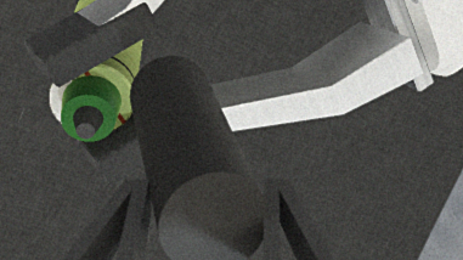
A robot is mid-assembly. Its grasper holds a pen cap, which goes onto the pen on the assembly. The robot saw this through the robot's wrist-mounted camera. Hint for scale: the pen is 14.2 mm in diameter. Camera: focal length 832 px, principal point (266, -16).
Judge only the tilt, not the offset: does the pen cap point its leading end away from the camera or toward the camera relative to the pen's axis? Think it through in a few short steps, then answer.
Leading end at (169, 93)
50 mm back along its center line: (208, 206)
If it were straight, that would be at (161, 251)
The difference has a component of 44.9 px toward the camera
At about 5.0 px/mm, that's 44.9 / 5.0 = 9.0 mm
Its back end leans asin(9.0 / 50) = 10° that way, so its leading end points away from the camera
Answer: Away
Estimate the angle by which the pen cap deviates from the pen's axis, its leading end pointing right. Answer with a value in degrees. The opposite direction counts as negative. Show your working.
Leading end at (169, 93)
50 mm back along its center line: (208, 206)
If it were straight, that would be at (161, 251)
The difference has a component of 39.4 px right
At about 6.17 px/mm, that's 39.4 / 6.17 = 6.4 mm
Its back end leans asin(6.4 / 50) = 7° that way, so its leading end points left
Answer: -7
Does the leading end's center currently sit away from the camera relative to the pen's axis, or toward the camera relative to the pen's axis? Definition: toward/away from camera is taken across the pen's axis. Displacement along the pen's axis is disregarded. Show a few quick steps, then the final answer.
Leading end at (169, 93), pen at (85, 131)
Gap along the axis ≈ 5.9 mm
Pushed straight on, it lands at (170, 79)
Its miss has a component of 60.8 px toward the camera
Scale that way ≈ 3.8 px/mm
Offset = 60.8 / 3.8 = 16.0 mm
Answer: Toward
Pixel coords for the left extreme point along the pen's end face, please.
(76, 130)
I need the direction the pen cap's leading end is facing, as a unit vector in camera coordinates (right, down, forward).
[-0.23, -0.24, 0.94]
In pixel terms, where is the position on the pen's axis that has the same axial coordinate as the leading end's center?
(82, 145)
